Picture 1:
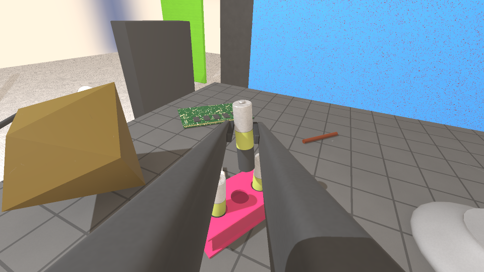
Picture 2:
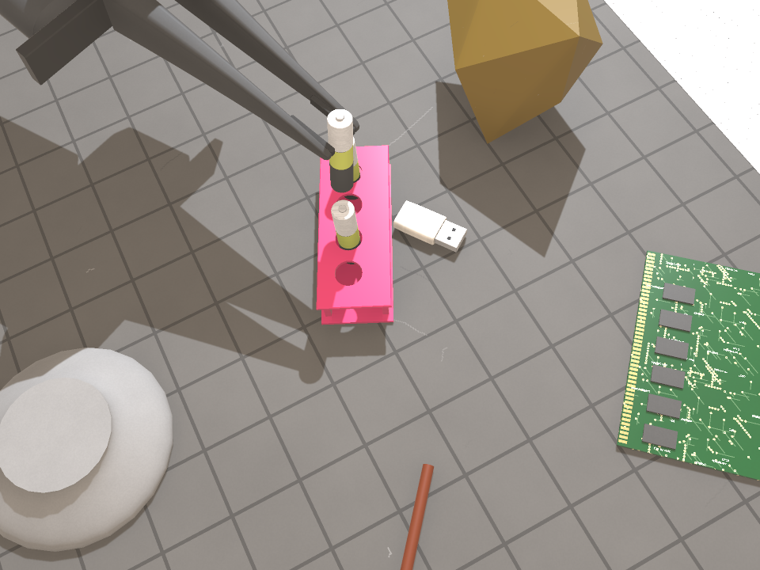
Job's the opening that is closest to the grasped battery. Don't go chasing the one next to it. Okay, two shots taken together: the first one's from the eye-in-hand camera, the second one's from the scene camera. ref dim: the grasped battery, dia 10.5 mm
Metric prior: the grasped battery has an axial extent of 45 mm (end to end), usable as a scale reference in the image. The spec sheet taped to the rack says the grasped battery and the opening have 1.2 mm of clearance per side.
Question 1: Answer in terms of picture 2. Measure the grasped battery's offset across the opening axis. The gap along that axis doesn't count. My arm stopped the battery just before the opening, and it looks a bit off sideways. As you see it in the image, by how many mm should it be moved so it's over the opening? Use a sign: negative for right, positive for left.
-1.3 mm

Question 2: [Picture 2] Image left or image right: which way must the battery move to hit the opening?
Image right

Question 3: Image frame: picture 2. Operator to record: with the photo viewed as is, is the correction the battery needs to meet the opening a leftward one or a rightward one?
Rightward

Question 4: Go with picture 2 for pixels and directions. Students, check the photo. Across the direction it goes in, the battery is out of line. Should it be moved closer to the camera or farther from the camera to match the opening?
Farther

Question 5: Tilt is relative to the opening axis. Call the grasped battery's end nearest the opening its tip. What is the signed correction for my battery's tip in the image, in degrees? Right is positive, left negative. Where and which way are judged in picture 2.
6°

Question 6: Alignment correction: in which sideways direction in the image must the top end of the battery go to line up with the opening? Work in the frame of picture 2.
Left

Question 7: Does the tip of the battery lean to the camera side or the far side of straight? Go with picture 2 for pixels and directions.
It leans to the camera side, by 3°.

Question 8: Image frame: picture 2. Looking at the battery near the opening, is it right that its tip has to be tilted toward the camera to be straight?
No
